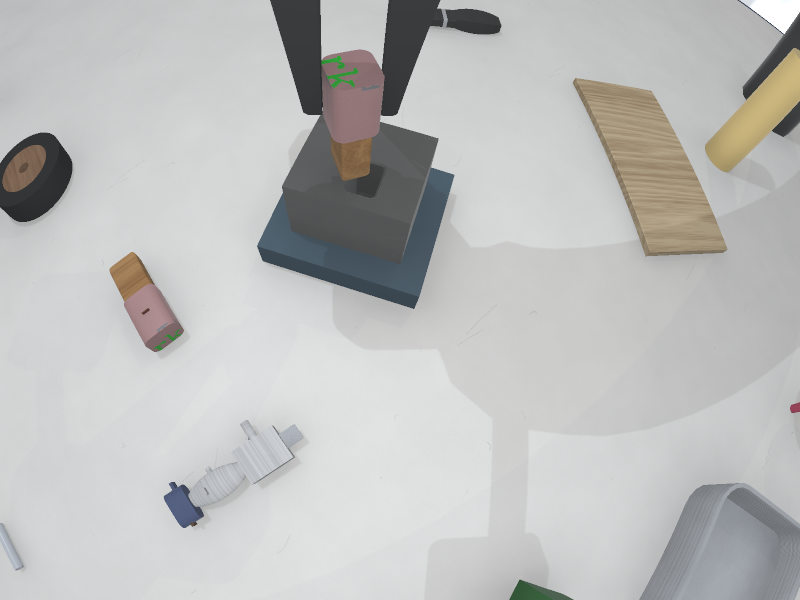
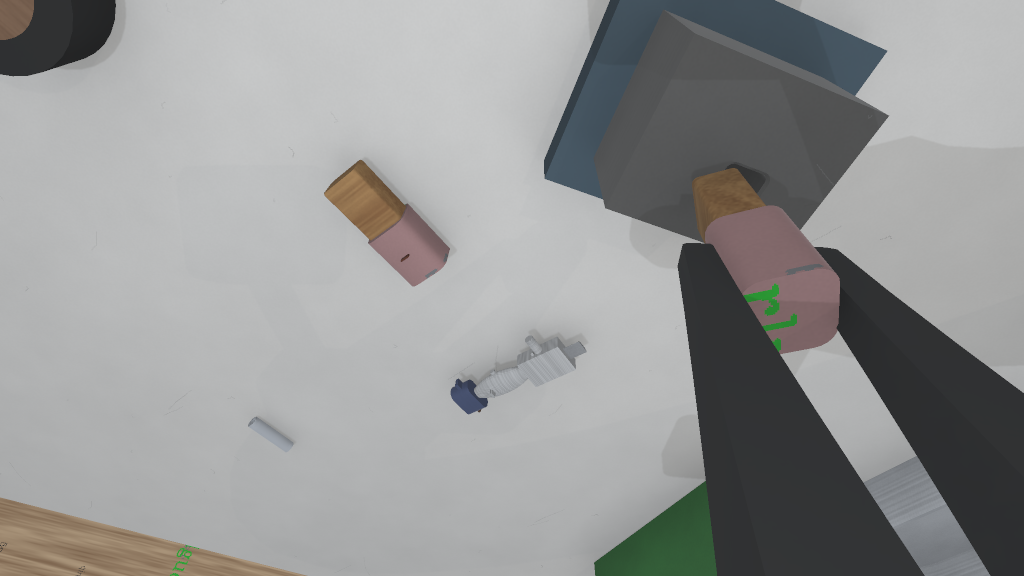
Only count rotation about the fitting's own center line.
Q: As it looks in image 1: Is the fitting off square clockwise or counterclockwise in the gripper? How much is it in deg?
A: counterclockwise, 19 degrees
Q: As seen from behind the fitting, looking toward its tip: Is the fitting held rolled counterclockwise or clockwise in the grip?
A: counterclockwise
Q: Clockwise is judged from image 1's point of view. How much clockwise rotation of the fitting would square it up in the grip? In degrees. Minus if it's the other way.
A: 19
